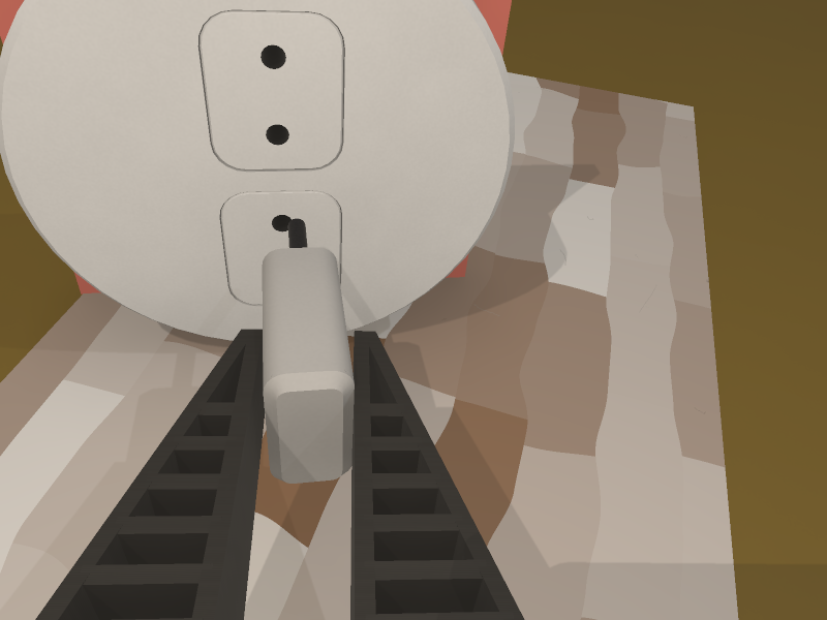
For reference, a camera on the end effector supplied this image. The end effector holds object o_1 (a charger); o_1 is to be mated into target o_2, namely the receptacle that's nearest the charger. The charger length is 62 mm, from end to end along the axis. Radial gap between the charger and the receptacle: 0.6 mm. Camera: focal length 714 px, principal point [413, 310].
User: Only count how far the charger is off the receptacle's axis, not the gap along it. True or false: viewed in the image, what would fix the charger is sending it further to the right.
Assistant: False

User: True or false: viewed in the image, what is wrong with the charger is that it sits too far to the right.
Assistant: True

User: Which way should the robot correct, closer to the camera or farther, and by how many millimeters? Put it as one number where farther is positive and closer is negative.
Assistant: +4 mm

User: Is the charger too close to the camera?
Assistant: Yes.

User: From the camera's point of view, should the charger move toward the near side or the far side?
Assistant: Toward the far side.

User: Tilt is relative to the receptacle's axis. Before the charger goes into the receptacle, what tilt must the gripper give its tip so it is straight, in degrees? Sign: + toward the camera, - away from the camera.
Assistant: +3°

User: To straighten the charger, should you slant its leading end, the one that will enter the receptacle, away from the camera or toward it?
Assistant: toward

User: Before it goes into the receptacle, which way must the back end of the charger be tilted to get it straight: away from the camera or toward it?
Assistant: The back end must be tilted 3° away from the camera.
